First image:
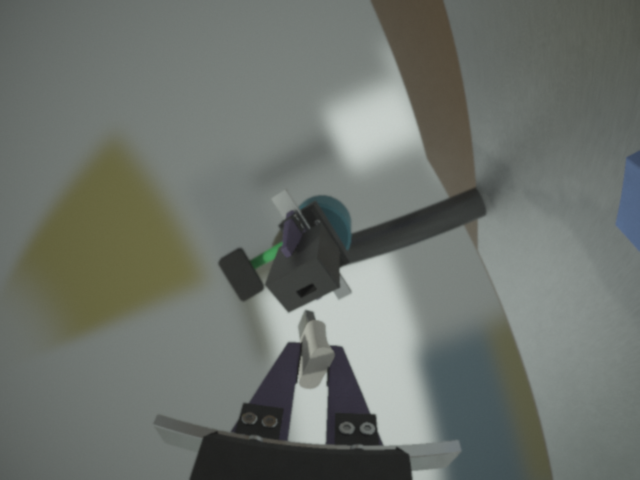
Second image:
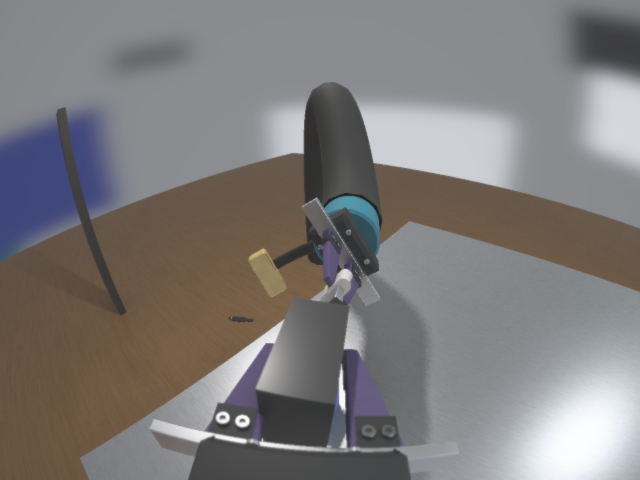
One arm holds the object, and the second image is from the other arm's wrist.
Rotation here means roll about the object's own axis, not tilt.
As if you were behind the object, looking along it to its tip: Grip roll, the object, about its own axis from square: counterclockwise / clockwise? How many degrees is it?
17° clockwise
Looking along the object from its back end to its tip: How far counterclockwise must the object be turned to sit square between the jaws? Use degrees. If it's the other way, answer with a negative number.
17
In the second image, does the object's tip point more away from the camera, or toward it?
toward
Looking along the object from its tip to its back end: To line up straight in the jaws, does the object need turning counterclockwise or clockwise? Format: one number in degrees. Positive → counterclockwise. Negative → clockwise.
-17
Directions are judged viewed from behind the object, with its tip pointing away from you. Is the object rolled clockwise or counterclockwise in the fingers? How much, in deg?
17° clockwise
